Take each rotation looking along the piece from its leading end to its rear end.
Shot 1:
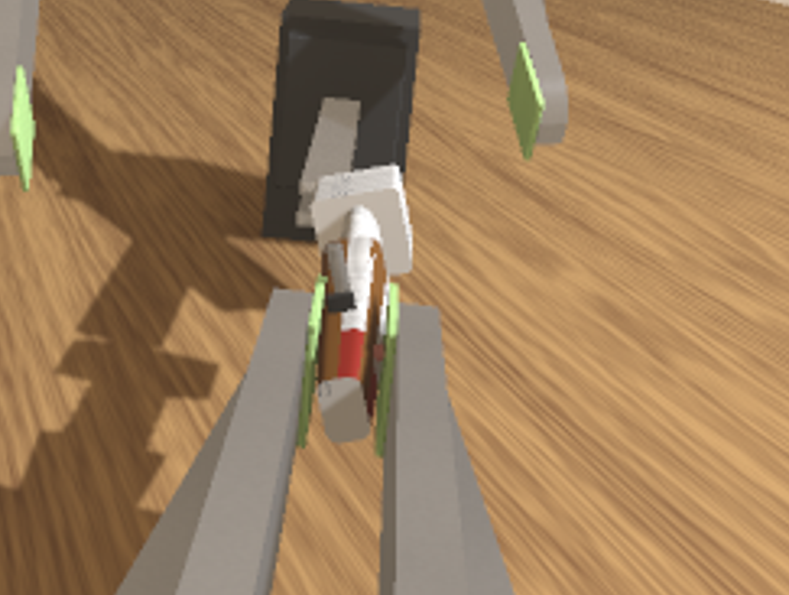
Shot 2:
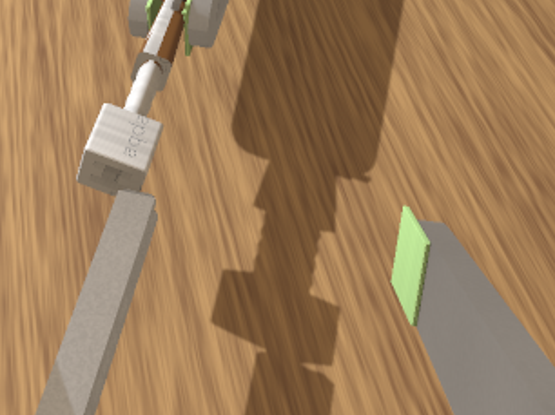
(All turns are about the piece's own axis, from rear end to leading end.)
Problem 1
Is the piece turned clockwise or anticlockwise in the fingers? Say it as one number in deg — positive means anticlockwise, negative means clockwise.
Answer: -16.7

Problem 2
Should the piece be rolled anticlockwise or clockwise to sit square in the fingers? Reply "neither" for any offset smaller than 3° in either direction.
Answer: anticlockwise
